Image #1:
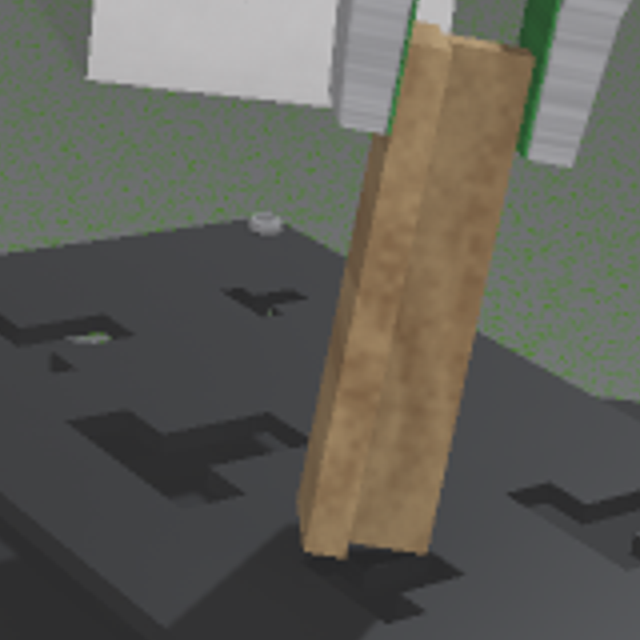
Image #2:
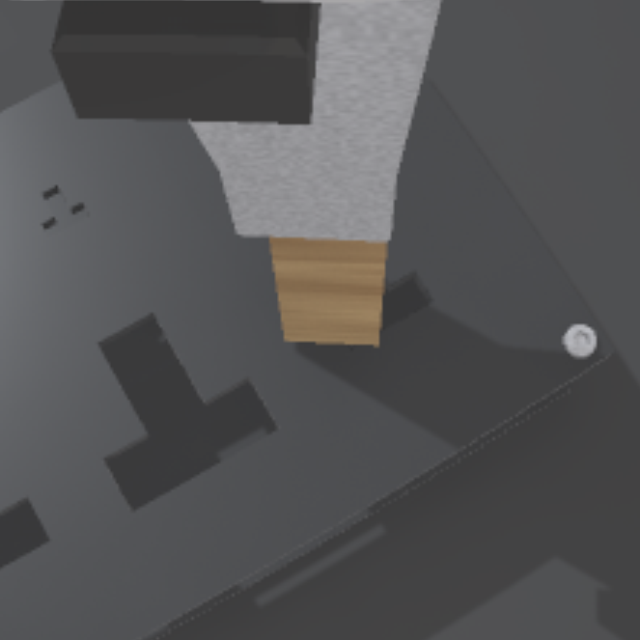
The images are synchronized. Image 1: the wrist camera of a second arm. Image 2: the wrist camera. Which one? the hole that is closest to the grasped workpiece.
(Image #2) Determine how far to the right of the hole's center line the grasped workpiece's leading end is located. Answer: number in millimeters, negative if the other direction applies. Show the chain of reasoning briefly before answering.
Leading end at (334, 299), hole at (367, 283)
Gap along the axis ≈ 2.6 mm
Pushed straight in, it lands at (333, 303)
Its miss has a component of 28.8 px left
Scale that way ≈ 5.1 px/mm
Offset = 28.8 / 5.1 = 5.6 mm
=> -5.6
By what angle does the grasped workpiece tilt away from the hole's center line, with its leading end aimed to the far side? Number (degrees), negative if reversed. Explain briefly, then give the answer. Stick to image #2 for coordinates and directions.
If it were straight, the grasped workpiece would be seen about 18° from end-on
It's seen about 23° from end-on
Its top leans 23 - 18 = 5° to the far side, so its leading end points to the near side
=> -5
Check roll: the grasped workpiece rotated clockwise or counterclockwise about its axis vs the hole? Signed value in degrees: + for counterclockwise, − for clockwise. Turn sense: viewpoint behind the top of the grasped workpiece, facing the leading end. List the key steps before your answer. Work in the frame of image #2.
Across its leading end, its midline runs from (288, 297) to (380, 302)
Matched to the hole, that would run from (294, 322) to (373, 277)
So it's rolled about 35° clockwise
=> -35
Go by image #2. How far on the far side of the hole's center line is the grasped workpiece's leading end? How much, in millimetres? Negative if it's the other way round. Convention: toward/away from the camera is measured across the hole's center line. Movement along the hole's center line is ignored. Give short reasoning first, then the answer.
Image #2: leading end at (334, 299), hole at (367, 283)
Image #1: leading end at (362, 535), hole at (396, 576)
Let g be the gap along the axis, d the offset away from image #2's camera, and s the offset to the right in image #2
s ≈ -5.6 mm
In image #2 it looks -4.6 mm out along the axis: 0.33 g + 0.94 d + 0.04 s = -4.6
In image #1 it looks 4.9 mm out along the axis: 0.89 g - 0.46 s = 4.9
Solving: g = 2.6 mm, d = -5.6 mm
=> -5.6
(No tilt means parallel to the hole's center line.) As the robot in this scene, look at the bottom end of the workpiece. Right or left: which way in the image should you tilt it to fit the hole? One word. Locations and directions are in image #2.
left
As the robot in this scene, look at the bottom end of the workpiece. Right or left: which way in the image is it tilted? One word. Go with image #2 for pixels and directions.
right
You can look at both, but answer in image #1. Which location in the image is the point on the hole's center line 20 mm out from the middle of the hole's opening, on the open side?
(414, 445)
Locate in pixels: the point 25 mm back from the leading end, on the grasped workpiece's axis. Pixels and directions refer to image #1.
(397, 369)
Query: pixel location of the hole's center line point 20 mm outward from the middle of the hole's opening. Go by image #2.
(376, 248)
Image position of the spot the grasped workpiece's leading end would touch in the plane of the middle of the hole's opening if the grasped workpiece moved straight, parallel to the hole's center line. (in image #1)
(360, 552)
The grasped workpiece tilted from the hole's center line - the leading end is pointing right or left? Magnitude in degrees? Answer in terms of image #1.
4° left
